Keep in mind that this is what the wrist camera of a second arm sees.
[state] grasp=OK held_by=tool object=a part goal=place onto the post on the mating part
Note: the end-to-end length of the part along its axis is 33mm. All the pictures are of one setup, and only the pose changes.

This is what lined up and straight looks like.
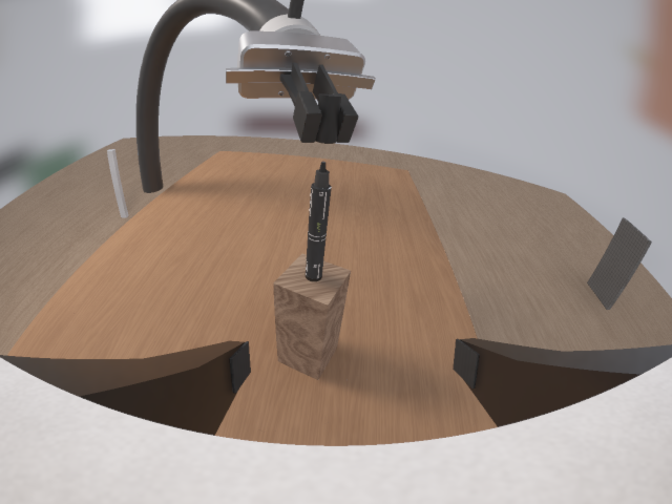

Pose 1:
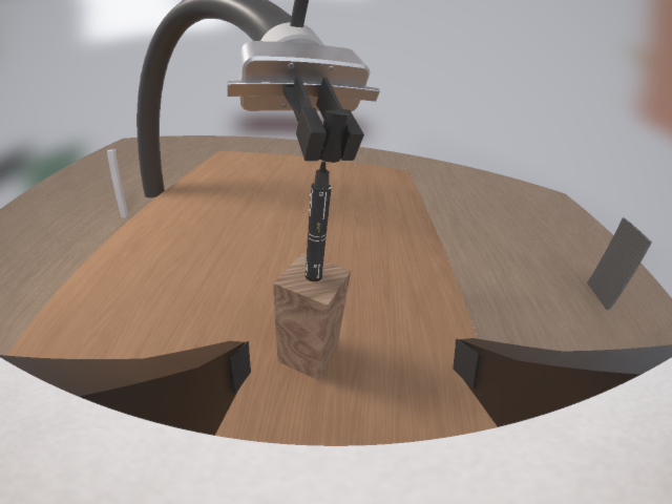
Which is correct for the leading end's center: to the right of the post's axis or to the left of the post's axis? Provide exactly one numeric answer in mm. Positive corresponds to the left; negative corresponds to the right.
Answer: -4
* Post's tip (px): [323, 162]
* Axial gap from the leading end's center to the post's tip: 5 mm

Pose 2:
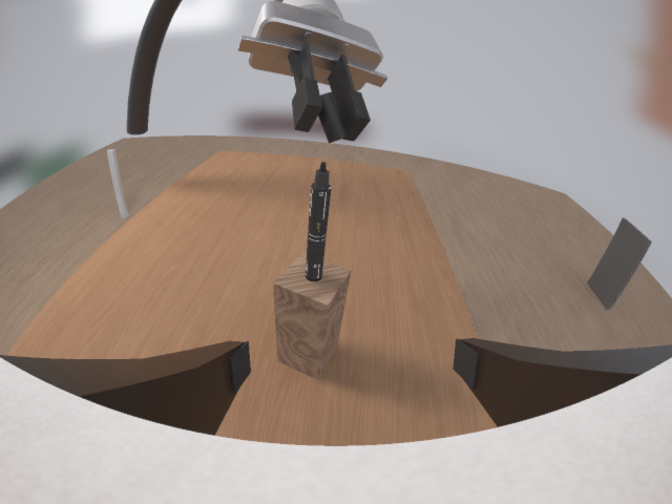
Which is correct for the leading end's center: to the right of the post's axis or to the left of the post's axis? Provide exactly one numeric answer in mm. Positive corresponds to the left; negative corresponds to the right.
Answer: -9
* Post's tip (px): [323, 162]
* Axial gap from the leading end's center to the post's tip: 18 mm

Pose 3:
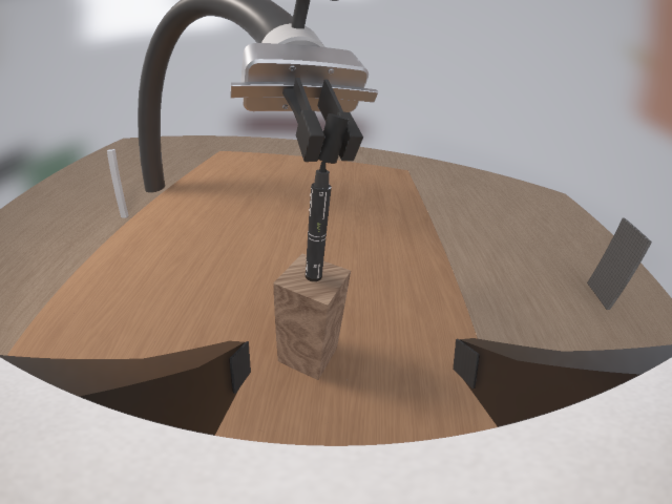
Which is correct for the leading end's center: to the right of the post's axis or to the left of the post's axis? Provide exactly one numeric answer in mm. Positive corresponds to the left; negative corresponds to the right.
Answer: -2
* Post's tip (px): [323, 162]
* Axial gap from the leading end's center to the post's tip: 1 mm

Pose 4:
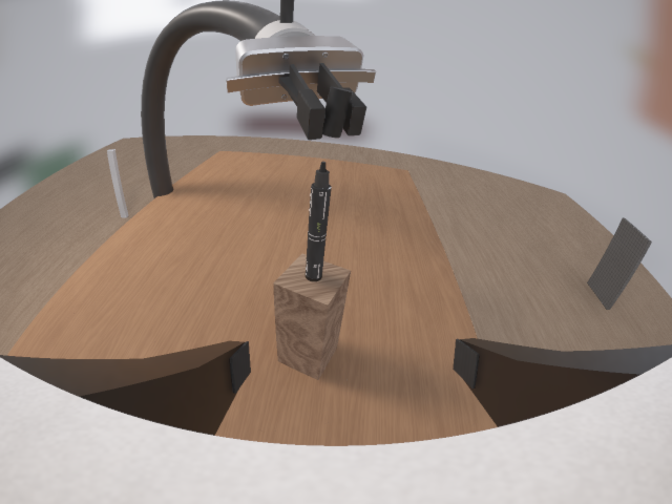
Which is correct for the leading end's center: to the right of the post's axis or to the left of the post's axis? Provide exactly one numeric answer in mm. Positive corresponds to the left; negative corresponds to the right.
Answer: -3
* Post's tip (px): [323, 162]
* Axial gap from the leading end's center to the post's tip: 21 mm

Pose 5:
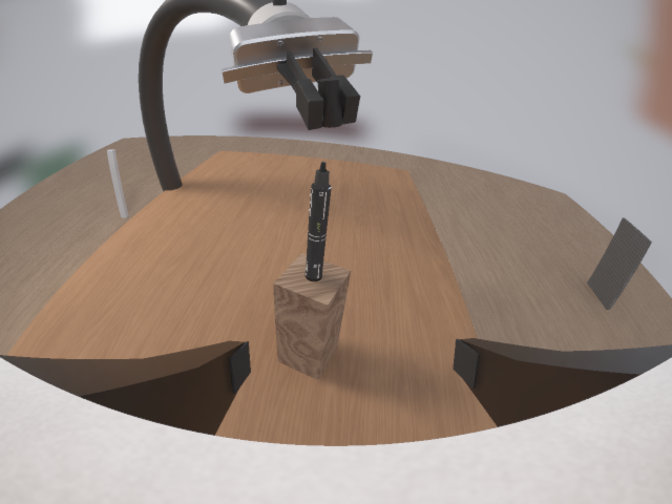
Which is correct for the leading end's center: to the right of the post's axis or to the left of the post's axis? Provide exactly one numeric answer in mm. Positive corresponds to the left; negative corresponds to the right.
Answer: -3
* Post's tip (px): [323, 162]
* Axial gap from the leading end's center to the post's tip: 27 mm

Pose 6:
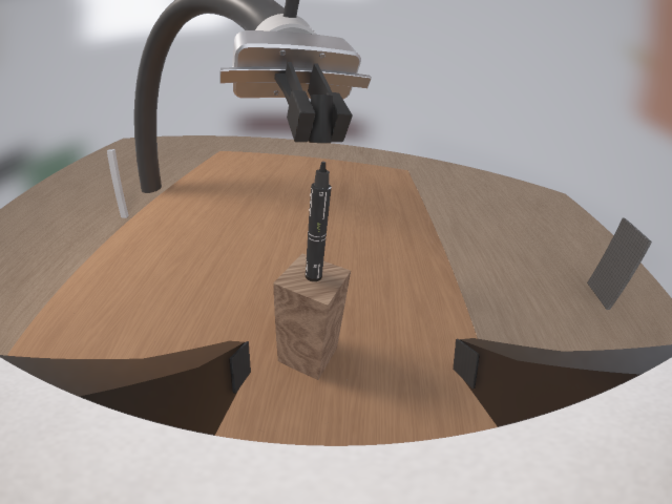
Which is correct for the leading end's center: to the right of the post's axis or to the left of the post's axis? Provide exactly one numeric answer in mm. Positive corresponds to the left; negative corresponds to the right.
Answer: 4
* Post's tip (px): [323, 162]
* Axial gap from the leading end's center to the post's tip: 15 mm

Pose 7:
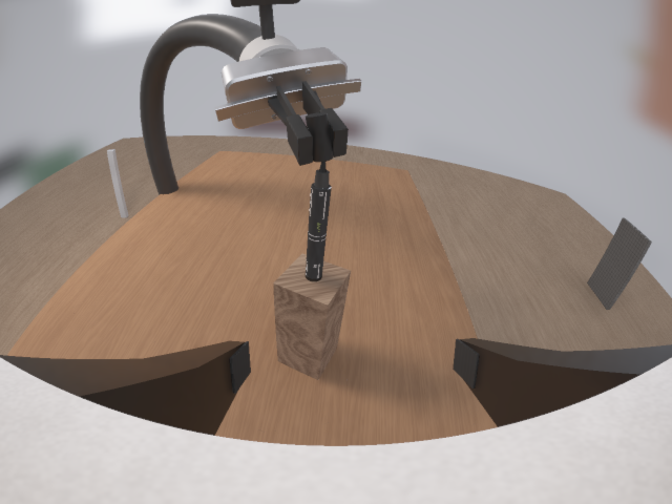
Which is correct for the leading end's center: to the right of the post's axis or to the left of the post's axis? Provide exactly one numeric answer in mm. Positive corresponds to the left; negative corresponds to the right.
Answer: 1
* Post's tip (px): [323, 162]
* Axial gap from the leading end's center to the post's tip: 2 mm
